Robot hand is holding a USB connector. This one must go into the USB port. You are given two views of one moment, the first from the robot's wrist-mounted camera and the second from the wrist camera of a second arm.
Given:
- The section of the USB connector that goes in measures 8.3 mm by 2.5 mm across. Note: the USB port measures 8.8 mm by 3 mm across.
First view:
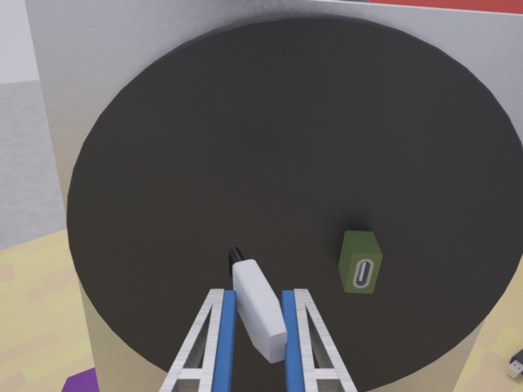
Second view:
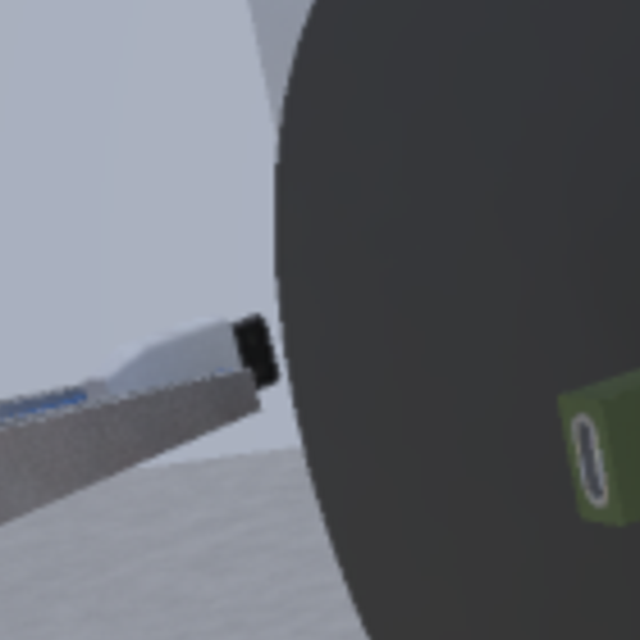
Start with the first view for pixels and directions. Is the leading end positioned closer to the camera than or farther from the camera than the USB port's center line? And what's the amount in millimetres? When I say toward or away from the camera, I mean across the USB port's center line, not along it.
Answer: Closer, 22.5 mm
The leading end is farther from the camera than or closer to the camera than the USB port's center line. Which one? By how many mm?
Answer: Closer, 22.5 mm
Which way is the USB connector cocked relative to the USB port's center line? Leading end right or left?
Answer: Left
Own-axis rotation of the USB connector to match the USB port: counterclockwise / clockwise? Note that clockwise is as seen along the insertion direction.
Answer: Clockwise
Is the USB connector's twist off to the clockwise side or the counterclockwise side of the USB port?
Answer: counterclockwise
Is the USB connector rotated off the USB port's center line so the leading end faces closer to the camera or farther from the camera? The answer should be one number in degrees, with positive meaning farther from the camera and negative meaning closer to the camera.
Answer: -4
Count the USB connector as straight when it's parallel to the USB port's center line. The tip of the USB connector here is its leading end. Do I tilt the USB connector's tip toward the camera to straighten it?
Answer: No.
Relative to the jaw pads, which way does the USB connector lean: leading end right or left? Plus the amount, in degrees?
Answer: Left, 21 degrees
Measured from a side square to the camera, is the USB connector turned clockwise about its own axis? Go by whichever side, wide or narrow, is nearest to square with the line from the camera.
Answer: Yes
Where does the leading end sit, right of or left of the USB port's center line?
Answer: Left
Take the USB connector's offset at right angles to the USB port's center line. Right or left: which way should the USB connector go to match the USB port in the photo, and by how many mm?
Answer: Right, 31.5 mm
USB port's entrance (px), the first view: [363, 273]
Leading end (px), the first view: [233, 261]
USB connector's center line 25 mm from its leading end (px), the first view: [276, 344]
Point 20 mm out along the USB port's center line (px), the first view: [381, 328]
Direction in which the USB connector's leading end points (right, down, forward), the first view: [-0.36, -0.46, 0.81]
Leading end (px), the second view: [266, 348]
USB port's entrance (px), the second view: [590, 460]
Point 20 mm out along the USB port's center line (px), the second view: [430, 515]
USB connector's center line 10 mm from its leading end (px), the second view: [205, 371]
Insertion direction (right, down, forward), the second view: [0.71, -0.24, 0.66]
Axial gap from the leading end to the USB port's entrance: 16.1 mm
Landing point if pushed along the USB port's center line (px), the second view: [392, 312]
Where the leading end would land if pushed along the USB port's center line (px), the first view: [237, 222]
